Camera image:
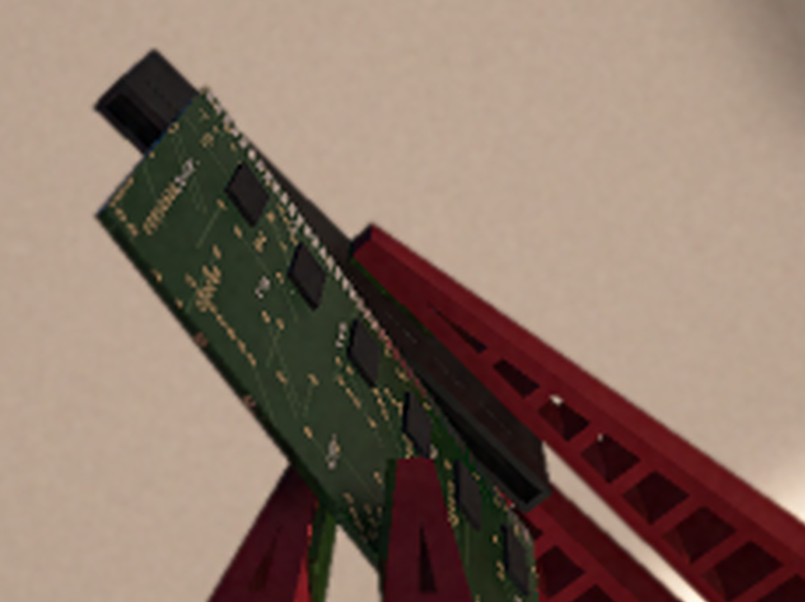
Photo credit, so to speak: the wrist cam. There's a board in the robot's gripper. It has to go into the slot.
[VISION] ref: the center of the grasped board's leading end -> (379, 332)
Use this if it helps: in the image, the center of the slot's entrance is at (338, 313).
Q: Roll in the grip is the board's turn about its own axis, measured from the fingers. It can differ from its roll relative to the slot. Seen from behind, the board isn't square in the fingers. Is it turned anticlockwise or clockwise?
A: anticlockwise
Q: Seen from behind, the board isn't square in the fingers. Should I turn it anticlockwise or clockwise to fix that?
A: clockwise
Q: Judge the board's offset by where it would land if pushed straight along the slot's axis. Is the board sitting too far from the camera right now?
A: Yes
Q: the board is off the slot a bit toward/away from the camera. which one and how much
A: away, 1.3 mm
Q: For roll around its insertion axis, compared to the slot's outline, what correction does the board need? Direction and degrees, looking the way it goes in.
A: Counterclockwise 11°
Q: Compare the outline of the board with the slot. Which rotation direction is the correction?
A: Counterclockwise
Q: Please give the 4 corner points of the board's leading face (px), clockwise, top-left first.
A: (207, 103), (216, 97), (525, 527), (517, 531)
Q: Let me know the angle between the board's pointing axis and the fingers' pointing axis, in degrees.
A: 0°
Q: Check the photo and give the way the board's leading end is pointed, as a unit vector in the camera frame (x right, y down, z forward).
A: [0.04, -0.42, 0.91]
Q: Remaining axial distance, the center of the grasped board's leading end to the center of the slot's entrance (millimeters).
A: 2.3 mm
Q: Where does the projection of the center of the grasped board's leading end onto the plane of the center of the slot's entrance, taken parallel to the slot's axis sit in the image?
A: (379, 326)
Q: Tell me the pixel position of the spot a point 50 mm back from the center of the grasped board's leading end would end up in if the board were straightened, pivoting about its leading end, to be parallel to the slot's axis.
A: (365, 508)
